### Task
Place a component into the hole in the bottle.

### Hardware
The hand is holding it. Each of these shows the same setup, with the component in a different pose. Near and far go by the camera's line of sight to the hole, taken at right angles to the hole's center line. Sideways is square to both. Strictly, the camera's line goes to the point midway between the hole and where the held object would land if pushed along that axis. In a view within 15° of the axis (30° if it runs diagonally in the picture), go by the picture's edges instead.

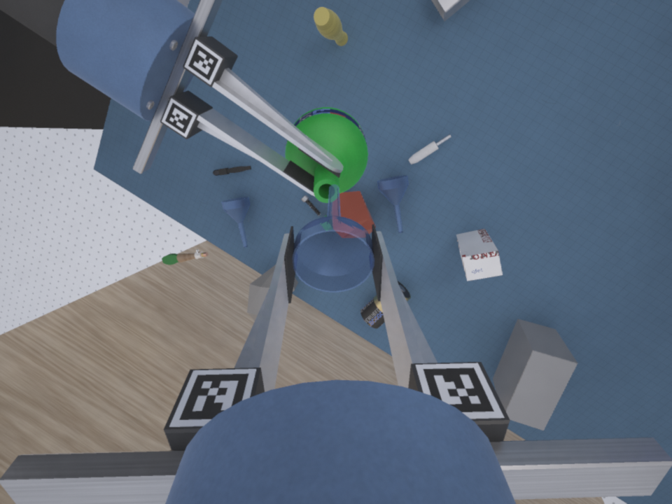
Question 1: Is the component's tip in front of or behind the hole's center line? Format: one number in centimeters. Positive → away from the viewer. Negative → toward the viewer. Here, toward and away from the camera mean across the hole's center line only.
-0.33
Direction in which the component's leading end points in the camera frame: [0.00, -0.63, 0.78]
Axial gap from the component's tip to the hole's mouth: 0.34 cm

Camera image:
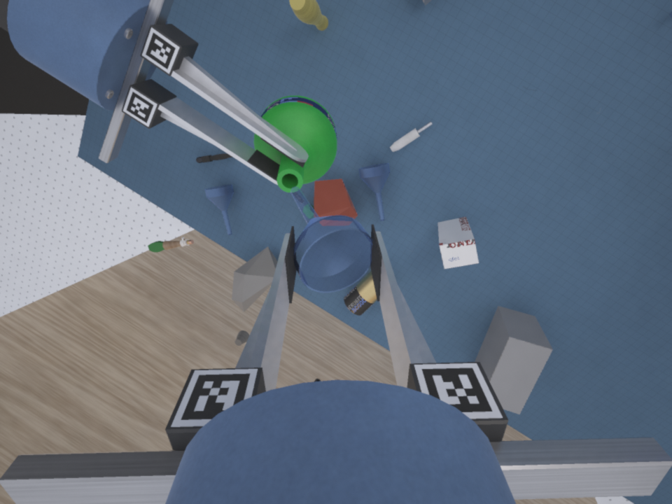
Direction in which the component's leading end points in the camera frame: [-0.37, -0.59, 0.72]
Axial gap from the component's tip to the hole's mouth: 1.17 cm

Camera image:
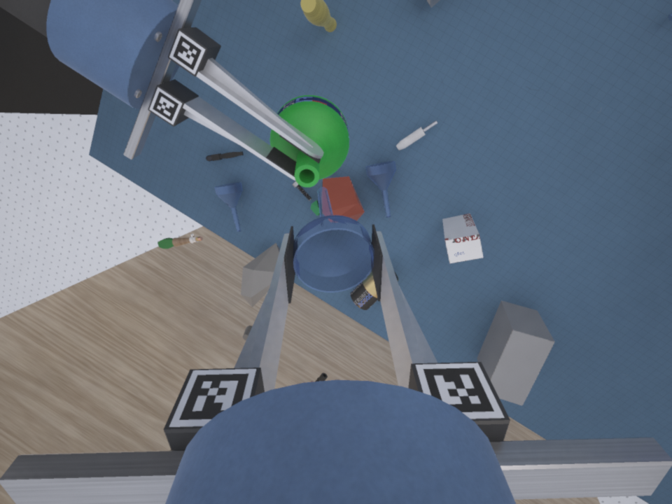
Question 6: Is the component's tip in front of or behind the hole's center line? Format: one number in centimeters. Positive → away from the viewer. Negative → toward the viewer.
-0.17
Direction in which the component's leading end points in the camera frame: [-0.11, -0.60, 0.79]
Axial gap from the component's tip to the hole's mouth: 2.06 cm

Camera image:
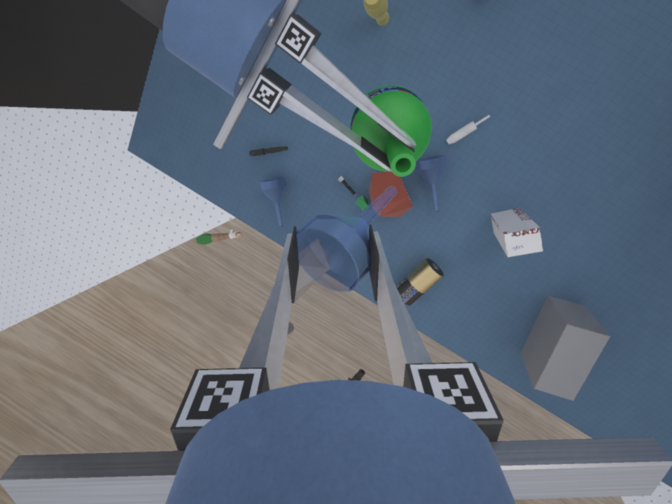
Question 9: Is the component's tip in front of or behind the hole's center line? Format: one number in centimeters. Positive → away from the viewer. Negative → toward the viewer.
-0.44
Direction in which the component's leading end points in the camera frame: [0.55, -0.58, 0.60]
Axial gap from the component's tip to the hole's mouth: 3.15 cm

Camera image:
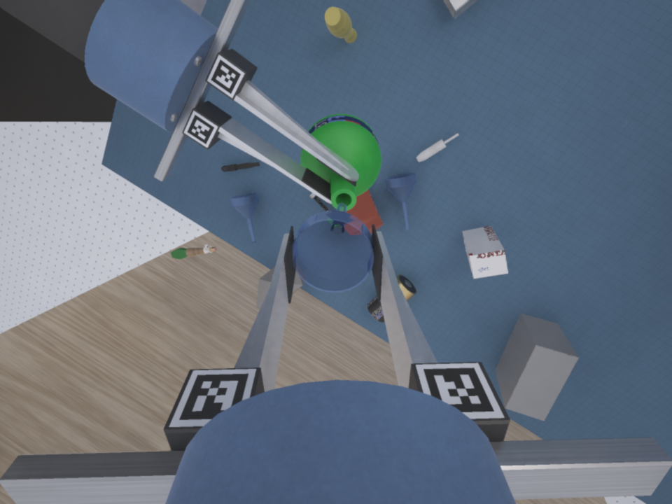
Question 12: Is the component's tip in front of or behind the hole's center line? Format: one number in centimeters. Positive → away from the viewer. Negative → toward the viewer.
0.03
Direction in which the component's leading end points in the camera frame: [0.08, -0.44, 0.90]
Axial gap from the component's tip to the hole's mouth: 0.74 cm

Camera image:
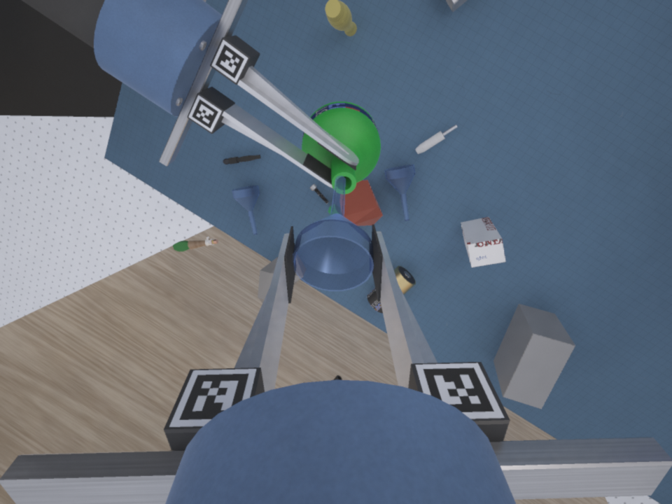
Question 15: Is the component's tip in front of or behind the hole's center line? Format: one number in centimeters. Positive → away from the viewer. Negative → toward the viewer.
-1.22
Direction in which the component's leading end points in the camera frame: [0.06, -0.71, 0.70]
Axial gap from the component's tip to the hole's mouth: 1.85 cm

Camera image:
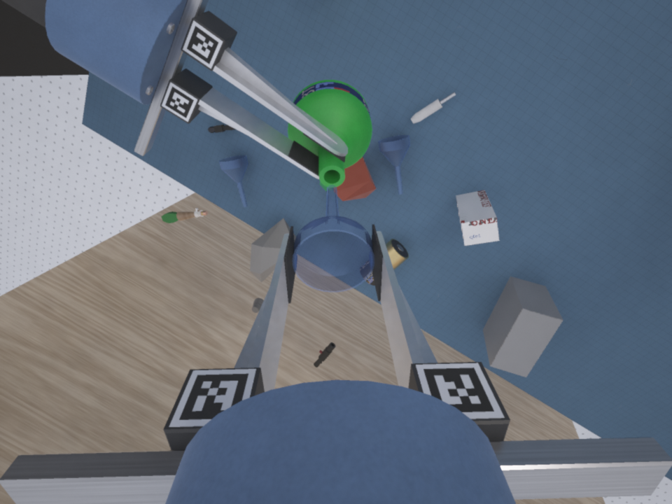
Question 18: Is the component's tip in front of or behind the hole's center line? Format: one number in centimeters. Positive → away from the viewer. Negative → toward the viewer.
0.16
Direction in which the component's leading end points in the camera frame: [-0.02, -0.62, 0.78]
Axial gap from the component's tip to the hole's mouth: 0.97 cm

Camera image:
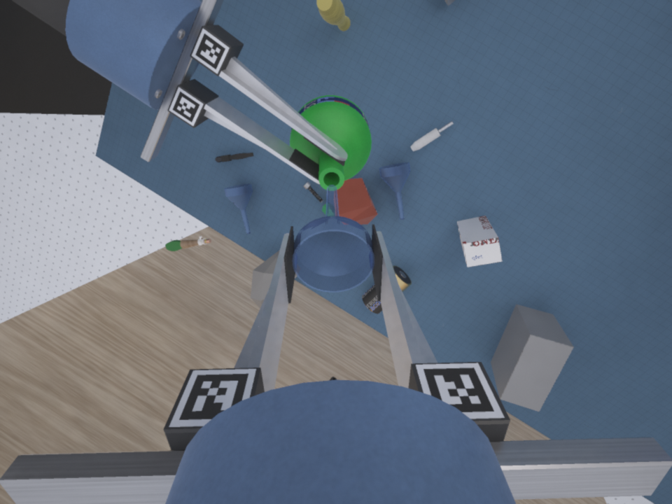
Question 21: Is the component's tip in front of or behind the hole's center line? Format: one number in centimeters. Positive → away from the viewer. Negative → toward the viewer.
0.00
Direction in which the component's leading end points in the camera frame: [-0.02, -0.62, 0.78]
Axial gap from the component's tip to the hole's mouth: 1.16 cm
